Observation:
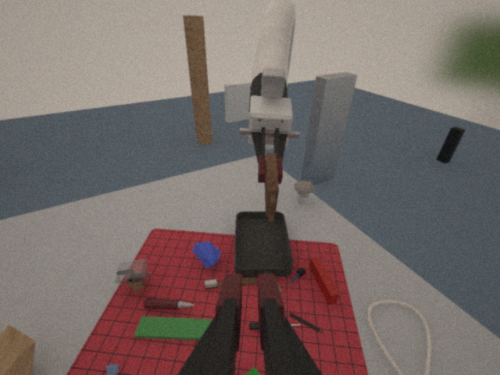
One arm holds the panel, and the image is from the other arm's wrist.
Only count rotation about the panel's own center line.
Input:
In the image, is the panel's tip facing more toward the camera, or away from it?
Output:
toward

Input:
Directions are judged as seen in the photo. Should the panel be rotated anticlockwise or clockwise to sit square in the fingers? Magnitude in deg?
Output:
clockwise, 2°

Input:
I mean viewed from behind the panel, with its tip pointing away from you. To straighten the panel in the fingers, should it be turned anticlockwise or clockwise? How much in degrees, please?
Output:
anticlockwise, 2°
